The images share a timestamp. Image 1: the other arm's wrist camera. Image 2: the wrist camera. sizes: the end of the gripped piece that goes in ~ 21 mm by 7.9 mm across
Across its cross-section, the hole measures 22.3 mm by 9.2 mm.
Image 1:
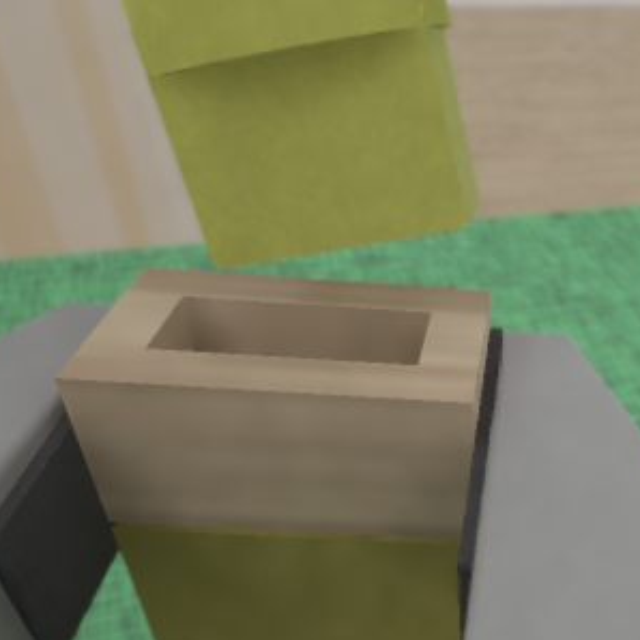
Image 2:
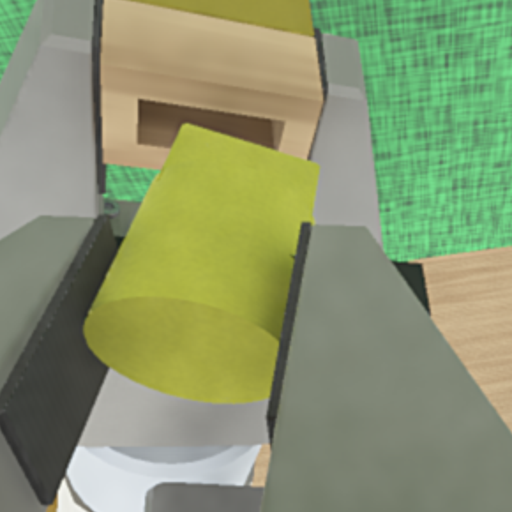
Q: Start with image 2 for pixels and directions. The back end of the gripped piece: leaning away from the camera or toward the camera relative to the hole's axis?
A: Toward
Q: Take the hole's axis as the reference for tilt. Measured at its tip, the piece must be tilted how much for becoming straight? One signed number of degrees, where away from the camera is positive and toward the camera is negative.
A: -17°
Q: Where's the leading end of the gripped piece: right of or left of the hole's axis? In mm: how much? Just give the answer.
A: Right, 6 mm
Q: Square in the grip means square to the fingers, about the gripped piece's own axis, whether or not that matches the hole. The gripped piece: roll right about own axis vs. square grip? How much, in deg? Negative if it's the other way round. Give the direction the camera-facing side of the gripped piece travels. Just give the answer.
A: 16
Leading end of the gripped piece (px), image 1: (353,241)
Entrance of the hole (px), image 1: (296,329)
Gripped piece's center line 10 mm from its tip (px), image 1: (317,110)
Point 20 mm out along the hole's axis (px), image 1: (256,83)
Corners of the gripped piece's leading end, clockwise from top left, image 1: (222,269), (255,252), (476,214), (463,228)
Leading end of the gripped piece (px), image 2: (249,165)
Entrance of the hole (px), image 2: (211,132)
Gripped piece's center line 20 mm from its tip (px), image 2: (227,236)
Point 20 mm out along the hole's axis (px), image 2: (215,230)
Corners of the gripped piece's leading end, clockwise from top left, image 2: (187,123), (317,163), (306,203), (181,167)
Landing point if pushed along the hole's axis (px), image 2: (246,129)
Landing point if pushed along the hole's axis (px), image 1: (362,324)
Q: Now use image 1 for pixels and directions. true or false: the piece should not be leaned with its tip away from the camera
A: false
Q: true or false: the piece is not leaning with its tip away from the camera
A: true
